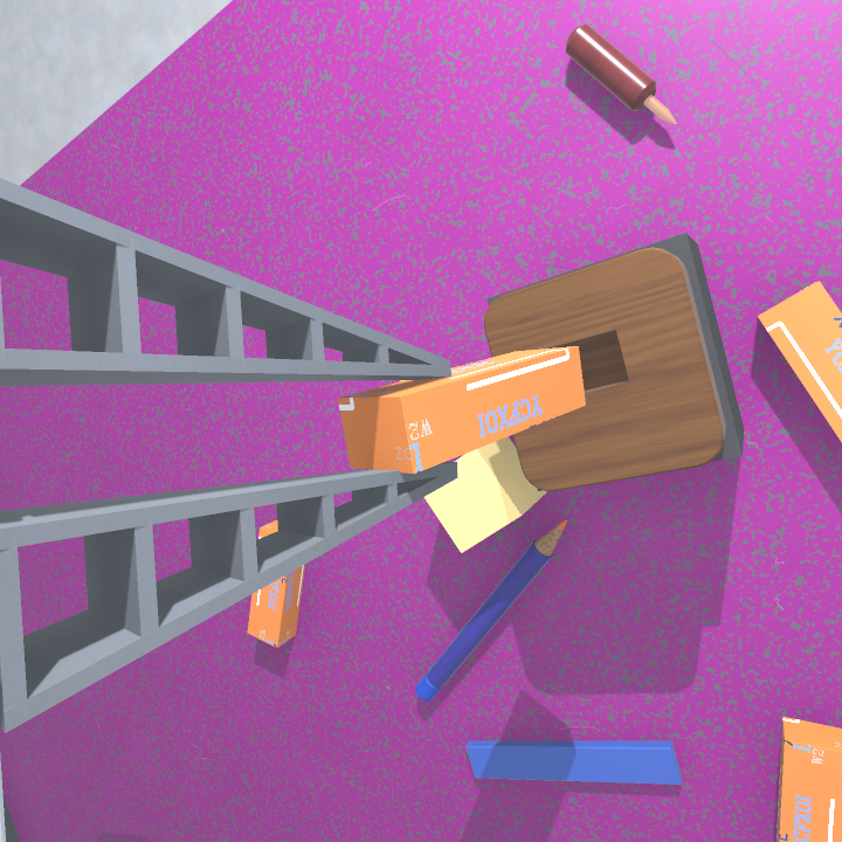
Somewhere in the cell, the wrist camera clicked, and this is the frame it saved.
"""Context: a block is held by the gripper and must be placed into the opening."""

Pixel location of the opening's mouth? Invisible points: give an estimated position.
(587, 364)

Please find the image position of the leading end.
(549, 377)

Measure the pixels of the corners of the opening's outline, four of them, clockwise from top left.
(548, 348), (615, 329), (629, 382), (561, 398)

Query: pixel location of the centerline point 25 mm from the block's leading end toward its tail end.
(495, 395)

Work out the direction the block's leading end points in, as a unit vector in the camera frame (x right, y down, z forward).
[0.71, -0.23, 0.67]

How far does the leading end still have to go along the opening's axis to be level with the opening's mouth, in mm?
Unclear from nearly end-on: probably 28 to 51 mm. A side view would help.

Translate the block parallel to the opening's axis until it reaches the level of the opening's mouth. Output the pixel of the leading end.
(575, 367)

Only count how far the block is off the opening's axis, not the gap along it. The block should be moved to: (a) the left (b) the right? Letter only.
b

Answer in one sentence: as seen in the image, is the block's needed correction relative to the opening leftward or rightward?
Its needed correction is rightward.

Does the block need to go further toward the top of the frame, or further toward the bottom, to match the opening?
Further toward the top

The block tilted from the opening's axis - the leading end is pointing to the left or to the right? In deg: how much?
right, 19°

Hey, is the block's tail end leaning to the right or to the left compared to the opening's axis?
left

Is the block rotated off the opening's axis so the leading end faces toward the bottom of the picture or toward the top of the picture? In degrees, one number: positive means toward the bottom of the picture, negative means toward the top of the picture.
-6

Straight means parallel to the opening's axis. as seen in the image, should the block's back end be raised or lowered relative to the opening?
it should be raised.

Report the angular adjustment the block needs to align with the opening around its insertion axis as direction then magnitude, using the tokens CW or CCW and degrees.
CCW 9

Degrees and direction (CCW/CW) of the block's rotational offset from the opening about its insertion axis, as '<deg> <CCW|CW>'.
9 CW

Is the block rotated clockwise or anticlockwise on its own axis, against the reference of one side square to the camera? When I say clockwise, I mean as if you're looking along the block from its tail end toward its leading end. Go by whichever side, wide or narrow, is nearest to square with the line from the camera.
clockwise
